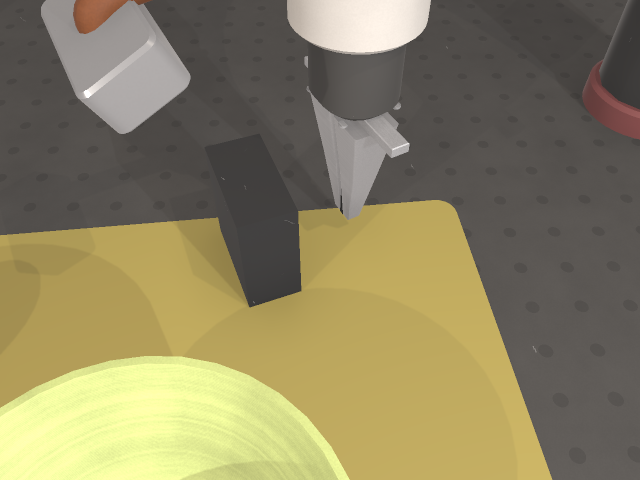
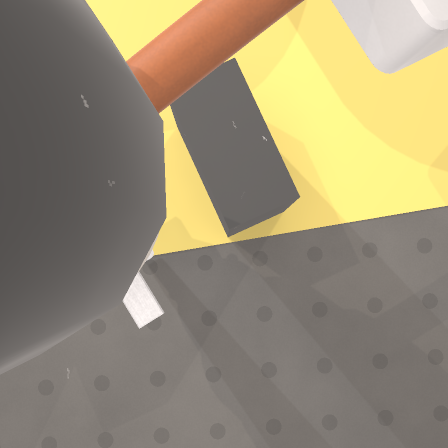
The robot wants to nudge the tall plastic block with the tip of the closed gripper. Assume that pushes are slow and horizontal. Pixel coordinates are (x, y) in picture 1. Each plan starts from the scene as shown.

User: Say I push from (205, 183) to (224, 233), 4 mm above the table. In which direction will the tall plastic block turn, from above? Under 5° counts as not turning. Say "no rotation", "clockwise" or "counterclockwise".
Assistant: counterclockwise

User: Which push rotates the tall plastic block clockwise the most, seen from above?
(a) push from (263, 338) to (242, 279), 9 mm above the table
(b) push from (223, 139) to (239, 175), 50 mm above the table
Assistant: (a)
